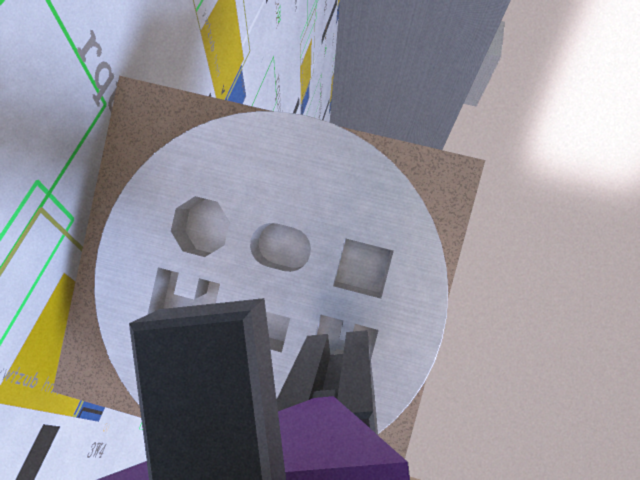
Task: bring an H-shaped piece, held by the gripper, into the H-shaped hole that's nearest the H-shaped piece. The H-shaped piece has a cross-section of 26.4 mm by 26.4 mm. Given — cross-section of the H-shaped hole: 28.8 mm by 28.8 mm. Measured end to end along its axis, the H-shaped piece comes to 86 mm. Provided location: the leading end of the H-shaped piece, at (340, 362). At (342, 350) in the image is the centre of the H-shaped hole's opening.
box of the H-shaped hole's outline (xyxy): [306, 316, 378, 385]

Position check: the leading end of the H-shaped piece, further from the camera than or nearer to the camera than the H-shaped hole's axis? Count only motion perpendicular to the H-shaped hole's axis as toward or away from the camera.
nearer

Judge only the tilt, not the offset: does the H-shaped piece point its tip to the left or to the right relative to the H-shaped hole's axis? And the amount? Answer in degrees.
0°

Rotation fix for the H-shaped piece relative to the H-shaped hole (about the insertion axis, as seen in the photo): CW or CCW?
CW

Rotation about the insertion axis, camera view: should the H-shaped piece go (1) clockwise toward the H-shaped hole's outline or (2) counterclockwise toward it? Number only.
1
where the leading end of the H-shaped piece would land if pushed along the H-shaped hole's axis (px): (342, 348)
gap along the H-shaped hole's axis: 19.9 mm
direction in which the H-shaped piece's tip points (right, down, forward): [0.09, -0.03, 1.00]
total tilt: 1°
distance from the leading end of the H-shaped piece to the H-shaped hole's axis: 0.9 mm
